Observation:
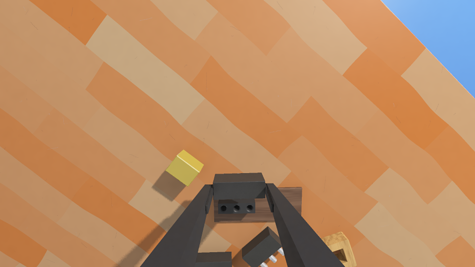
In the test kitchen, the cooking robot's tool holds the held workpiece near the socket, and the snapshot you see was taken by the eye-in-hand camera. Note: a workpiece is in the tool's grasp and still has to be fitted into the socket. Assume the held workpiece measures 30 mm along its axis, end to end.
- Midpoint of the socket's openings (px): (236, 208)
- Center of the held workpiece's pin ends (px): (238, 175)
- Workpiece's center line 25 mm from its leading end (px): (239, 187)
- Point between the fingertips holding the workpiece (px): (239, 186)
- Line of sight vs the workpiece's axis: 21°
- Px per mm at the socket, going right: 1.1
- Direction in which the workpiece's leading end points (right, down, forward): [-0.03, -0.14, 0.99]
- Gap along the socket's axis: 0.005 m
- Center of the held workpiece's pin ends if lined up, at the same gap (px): (236, 211)
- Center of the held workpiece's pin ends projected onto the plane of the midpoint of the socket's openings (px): (238, 173)

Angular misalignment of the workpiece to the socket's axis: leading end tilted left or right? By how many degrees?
Left, 1°

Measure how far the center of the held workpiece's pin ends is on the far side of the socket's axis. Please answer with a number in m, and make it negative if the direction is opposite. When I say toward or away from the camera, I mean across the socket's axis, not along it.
-0.034

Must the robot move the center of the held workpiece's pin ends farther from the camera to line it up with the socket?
Yes
